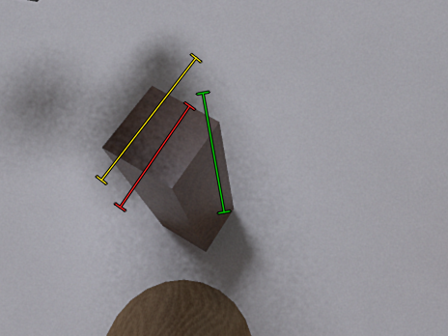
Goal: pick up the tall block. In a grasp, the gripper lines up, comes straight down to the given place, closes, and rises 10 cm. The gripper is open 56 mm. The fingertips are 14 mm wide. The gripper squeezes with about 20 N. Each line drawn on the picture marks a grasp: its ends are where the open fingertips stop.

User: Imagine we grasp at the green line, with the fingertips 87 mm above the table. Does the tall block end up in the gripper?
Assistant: No
